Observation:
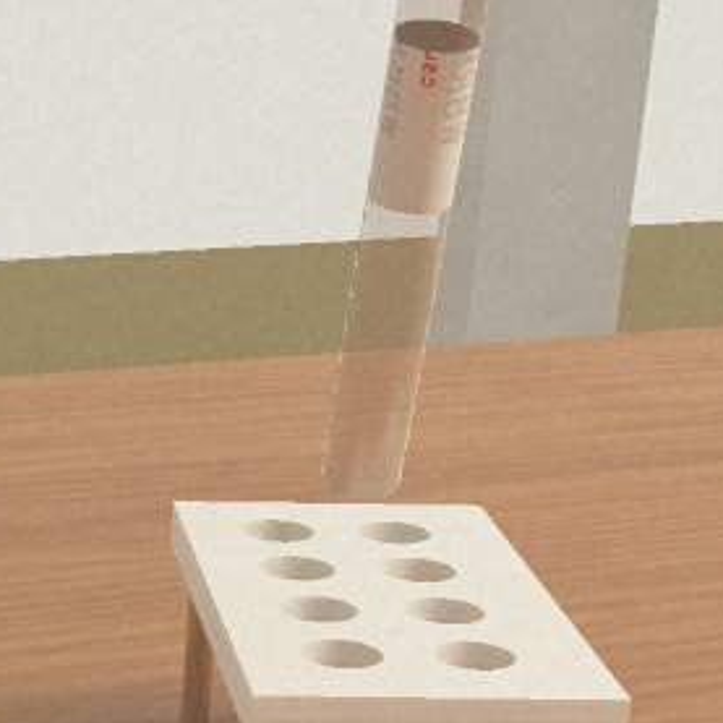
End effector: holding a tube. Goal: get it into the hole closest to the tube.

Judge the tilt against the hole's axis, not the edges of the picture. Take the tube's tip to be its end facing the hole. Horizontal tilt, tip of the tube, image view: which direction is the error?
Left

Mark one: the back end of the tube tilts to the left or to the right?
right

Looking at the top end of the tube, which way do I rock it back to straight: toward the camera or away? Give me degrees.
Away from the camera, 14°

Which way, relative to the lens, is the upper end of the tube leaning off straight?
Toward the lens
